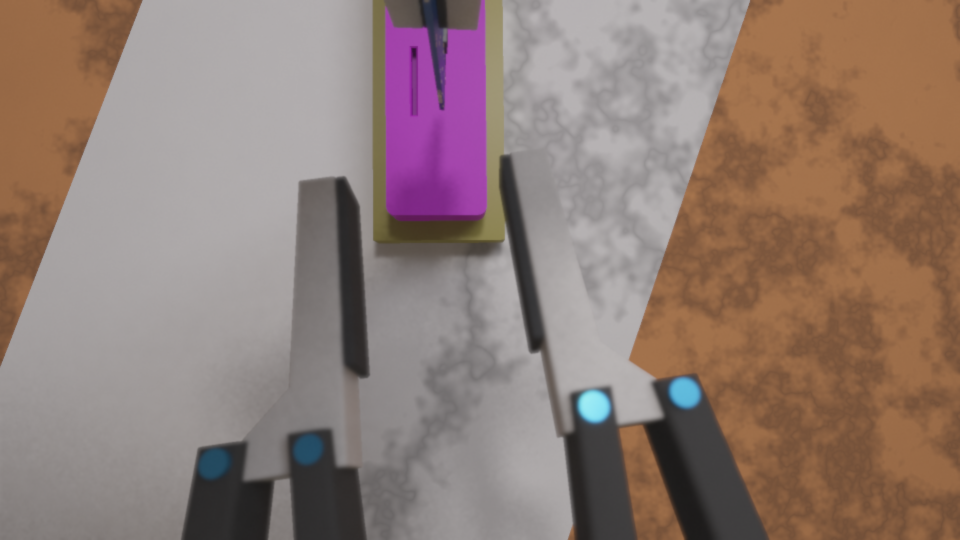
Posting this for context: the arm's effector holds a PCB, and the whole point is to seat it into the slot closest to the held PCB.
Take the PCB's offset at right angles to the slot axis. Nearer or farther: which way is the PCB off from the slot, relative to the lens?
Nearer

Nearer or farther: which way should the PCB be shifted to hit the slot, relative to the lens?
Farther

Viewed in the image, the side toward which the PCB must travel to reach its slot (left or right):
Left

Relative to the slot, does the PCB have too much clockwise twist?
Yes.
